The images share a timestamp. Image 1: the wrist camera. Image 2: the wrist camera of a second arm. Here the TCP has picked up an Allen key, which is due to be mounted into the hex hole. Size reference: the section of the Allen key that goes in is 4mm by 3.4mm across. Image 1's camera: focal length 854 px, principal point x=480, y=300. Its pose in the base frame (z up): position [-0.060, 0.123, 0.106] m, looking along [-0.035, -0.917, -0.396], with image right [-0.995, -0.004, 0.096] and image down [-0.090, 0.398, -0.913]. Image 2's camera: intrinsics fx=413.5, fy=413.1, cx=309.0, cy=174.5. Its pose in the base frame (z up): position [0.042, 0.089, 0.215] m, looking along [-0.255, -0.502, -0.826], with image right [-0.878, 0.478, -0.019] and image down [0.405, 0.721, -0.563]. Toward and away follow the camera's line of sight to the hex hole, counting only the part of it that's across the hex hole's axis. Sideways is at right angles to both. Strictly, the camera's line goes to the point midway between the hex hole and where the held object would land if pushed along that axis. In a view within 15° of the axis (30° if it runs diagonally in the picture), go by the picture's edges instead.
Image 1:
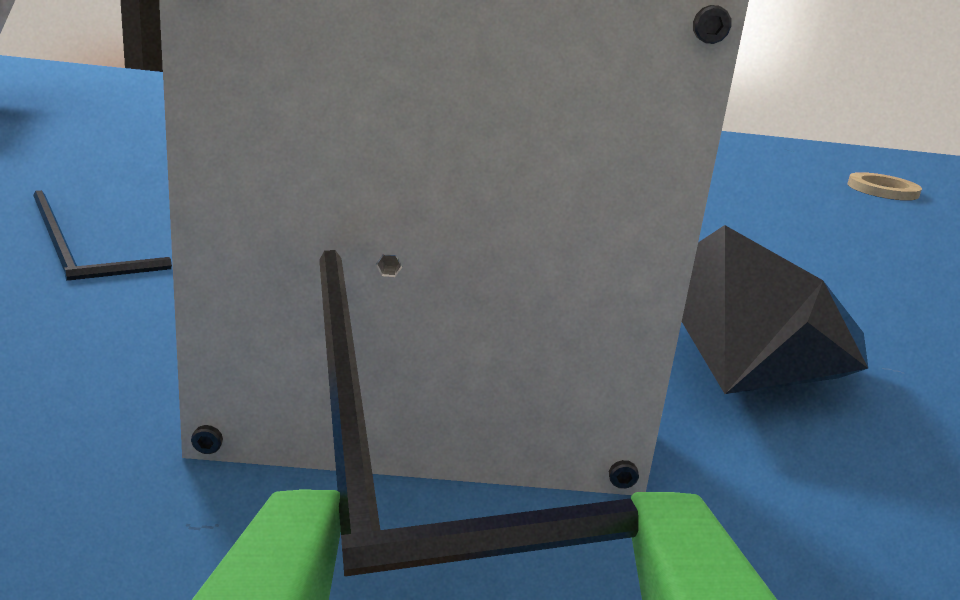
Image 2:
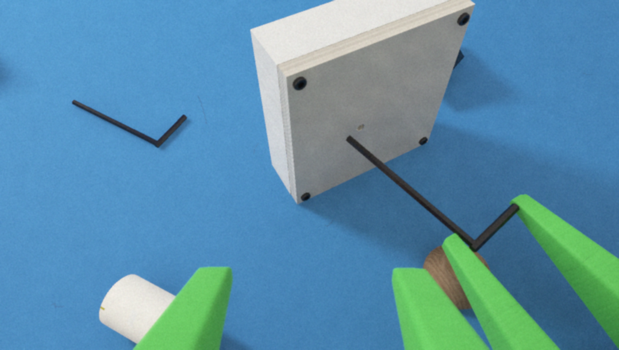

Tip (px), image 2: x=348, y=138
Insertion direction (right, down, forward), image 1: [0.00, -0.40, 0.92]
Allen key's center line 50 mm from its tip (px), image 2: x=422, y=201
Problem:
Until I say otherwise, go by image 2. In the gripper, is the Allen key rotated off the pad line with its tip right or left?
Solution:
Left
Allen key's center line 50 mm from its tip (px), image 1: x=345, y=398
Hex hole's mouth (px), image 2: x=360, y=127
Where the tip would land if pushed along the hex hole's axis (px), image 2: x=344, y=132
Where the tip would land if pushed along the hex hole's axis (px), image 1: x=333, y=251
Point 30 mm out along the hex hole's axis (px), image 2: x=393, y=168
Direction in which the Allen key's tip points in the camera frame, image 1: [-0.20, -0.41, 0.89]
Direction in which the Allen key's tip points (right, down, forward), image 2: [-0.64, -0.62, 0.44]
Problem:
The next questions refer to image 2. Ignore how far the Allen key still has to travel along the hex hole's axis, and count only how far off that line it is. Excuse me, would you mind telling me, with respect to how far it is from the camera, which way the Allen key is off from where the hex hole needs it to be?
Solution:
Too near the camera
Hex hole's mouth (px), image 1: x=389, y=265
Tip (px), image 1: x=330, y=258
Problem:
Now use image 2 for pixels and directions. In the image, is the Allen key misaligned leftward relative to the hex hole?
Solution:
Yes
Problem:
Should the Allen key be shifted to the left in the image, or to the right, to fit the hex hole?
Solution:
It should be shifted to the right.
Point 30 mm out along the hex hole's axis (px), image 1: x=369, y=335
